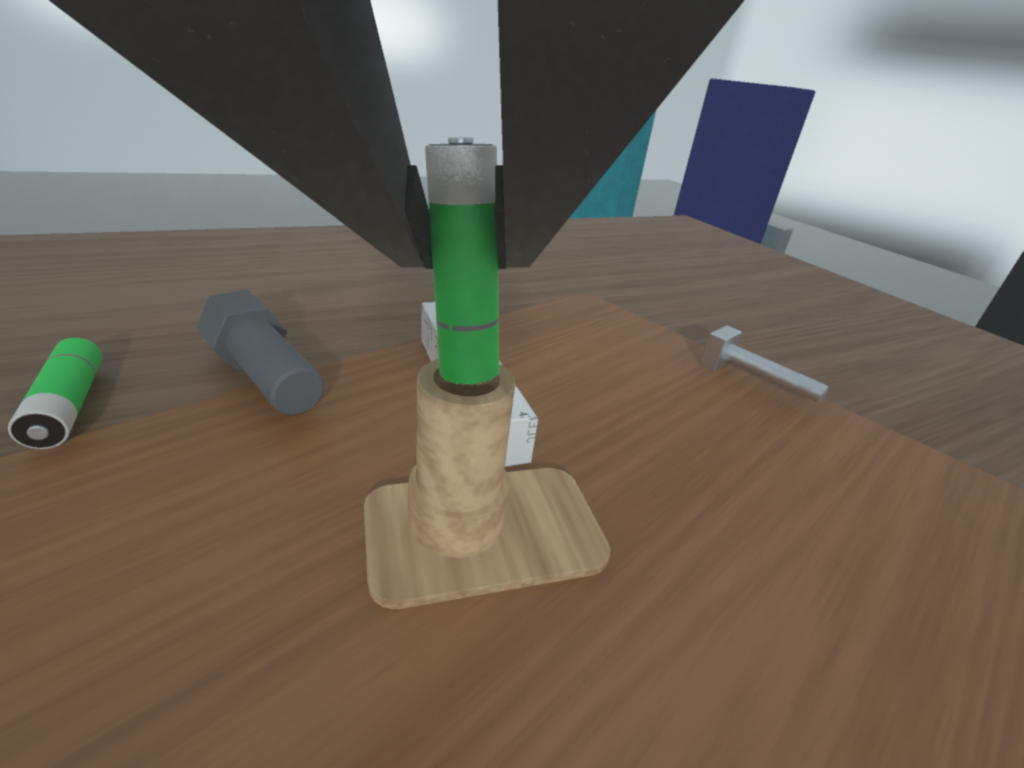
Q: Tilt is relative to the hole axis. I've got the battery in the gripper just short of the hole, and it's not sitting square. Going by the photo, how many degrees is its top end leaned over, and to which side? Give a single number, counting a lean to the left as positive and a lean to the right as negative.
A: 6°
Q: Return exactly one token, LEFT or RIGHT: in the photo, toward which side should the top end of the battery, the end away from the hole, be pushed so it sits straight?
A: RIGHT
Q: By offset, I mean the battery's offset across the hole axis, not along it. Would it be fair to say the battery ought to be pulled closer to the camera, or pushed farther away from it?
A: pushed
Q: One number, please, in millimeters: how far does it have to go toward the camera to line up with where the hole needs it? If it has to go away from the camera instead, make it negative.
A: -1.2 mm
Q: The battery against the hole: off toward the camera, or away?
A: toward the camera
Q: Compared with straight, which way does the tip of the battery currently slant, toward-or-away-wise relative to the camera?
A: Toward the camera
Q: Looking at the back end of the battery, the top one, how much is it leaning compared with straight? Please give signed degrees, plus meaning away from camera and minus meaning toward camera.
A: +6°
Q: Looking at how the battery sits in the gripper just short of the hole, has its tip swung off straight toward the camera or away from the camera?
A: Its tip has swung 6° toward the camera.
